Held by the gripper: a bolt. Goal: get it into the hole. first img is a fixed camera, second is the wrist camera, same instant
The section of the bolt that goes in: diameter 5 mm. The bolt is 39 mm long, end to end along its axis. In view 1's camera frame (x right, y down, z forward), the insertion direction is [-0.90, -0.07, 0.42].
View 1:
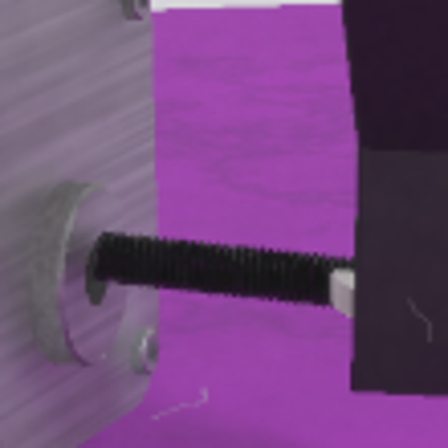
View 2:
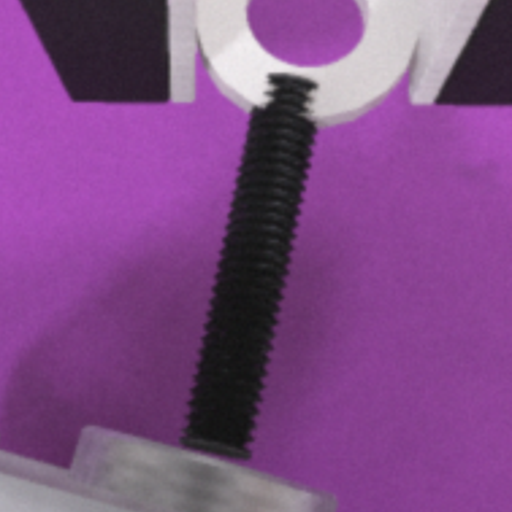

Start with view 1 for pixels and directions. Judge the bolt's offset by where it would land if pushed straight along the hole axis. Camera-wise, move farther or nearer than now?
Farther
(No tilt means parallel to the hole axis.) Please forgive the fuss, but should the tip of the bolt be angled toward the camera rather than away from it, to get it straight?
No
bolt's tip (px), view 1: [100, 256]
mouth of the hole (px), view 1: [97, 275]
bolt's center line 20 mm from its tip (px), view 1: [307, 278]
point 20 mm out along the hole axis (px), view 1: [299, 287]
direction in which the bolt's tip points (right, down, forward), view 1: [-0.92, -0.12, 0.37]
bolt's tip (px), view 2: [214, 451]
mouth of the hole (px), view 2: [210, 459]
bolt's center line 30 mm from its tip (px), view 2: [303, 27]
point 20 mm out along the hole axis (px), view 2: [284, 169]
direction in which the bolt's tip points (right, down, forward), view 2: [-0.22, 0.91, -0.35]
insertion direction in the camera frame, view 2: [-0.26, 0.92, -0.29]
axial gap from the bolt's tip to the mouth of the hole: 1 mm
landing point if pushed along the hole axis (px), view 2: [212, 459]
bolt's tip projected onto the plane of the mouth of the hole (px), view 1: [95, 256]
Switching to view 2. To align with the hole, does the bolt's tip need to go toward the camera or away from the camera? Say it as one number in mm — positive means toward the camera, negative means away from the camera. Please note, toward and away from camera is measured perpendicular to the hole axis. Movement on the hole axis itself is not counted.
-2
